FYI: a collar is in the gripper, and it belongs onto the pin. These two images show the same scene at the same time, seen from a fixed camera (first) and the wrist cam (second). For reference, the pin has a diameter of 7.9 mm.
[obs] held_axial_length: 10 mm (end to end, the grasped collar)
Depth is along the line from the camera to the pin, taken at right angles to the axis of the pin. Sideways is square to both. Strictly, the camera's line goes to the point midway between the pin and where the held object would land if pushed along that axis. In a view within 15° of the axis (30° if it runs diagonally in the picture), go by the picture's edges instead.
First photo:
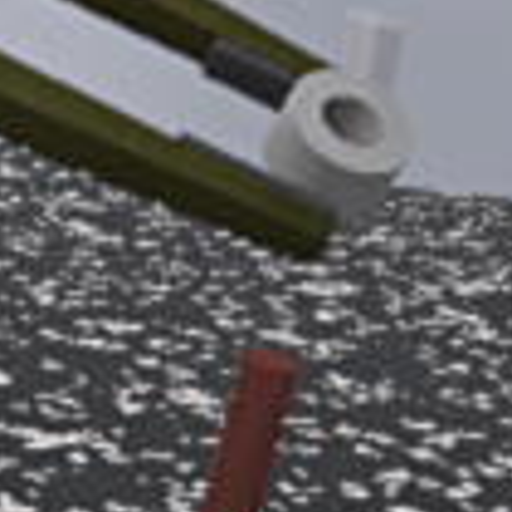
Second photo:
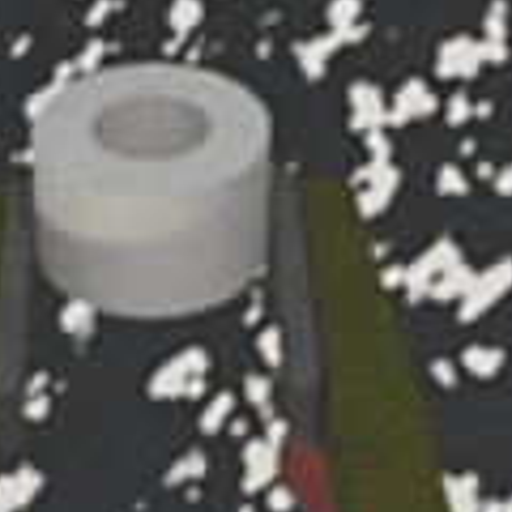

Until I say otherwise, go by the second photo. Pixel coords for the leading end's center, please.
[152, 244]
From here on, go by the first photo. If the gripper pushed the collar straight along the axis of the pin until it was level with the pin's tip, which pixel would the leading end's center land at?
[271, 359]
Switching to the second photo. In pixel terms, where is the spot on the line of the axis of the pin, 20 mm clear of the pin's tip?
[192, 292]
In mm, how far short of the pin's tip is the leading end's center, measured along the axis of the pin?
25.8 mm
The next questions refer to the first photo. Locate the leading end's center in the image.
[322, 170]
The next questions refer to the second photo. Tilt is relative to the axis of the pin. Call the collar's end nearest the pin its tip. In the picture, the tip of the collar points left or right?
left
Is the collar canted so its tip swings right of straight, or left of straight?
Left
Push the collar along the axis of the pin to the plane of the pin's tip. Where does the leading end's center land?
[320, 447]
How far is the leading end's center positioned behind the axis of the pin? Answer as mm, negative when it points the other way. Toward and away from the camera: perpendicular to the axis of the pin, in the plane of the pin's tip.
0.0
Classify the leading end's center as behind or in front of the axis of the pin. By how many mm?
0.0 mm
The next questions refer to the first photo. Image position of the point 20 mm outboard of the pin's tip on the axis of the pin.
[311, 214]
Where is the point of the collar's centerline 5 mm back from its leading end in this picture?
[338, 145]
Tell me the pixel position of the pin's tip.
[271, 359]
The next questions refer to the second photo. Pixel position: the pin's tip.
[320, 447]
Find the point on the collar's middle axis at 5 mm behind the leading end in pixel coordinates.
[151, 183]
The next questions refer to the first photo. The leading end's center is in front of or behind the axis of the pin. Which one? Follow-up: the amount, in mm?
0.0 mm
